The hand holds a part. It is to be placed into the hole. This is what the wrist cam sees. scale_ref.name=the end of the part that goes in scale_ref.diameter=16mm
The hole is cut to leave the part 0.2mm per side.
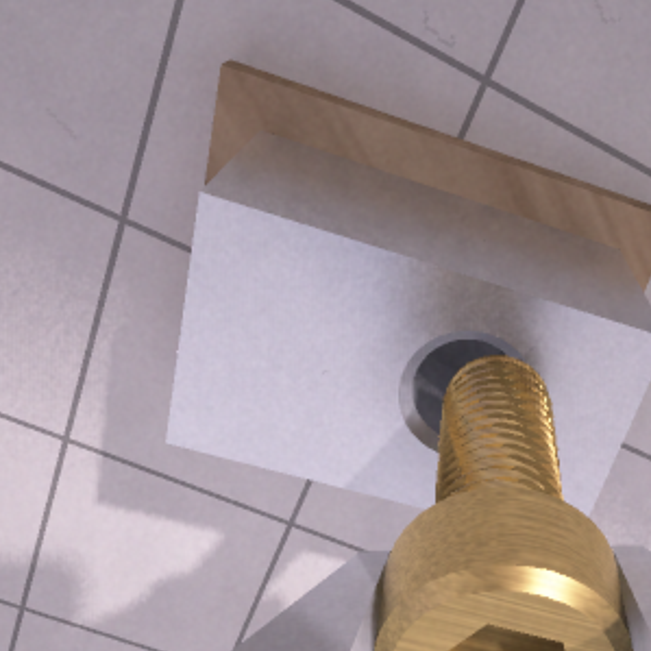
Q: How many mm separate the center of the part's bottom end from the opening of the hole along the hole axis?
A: 2.4 mm
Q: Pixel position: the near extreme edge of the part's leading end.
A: x=493, y=357
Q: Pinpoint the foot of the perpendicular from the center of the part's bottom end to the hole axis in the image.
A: x=467, y=404
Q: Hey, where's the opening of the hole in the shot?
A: x=467, y=397
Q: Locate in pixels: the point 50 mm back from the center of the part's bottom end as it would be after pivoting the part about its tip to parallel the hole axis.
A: x=520, y=615
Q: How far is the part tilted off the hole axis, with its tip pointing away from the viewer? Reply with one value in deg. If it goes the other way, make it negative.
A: -1
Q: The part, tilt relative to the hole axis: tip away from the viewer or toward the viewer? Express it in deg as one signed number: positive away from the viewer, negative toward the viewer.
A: -1
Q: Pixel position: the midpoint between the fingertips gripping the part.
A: x=500, y=567
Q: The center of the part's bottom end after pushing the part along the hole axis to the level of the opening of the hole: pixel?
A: x=496, y=396
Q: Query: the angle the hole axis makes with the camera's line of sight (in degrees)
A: 24°
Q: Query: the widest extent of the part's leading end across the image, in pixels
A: 99 px
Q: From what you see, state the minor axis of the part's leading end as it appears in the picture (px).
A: 89 px
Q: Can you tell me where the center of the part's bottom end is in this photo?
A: x=496, y=403
